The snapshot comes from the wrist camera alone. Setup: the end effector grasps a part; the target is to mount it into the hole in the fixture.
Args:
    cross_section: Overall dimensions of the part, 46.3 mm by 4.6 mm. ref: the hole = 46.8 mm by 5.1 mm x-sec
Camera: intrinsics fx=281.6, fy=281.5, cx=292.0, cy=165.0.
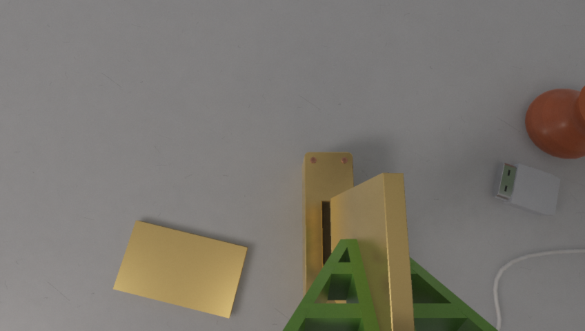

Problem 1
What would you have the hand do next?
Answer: It's lined up and straight, so push it straight in.
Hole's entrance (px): [326, 241]
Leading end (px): [336, 246]
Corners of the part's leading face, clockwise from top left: [330, 198], [339, 198], [342, 297], [333, 297]
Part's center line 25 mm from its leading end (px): [346, 252]
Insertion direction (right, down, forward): [-0.02, 0.19, 0.98]

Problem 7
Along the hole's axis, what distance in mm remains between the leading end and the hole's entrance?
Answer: Unclear when looking along the axis: probably 22 to 40 mm. A look from the side would help.
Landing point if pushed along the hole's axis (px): [327, 241]
